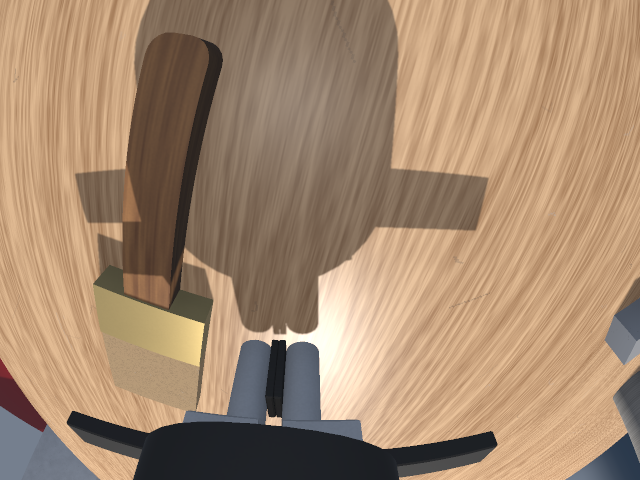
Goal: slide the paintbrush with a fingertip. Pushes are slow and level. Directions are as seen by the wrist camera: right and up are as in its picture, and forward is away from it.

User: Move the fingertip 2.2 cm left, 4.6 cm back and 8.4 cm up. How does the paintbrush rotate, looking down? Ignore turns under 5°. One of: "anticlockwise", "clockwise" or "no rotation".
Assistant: anticlockwise
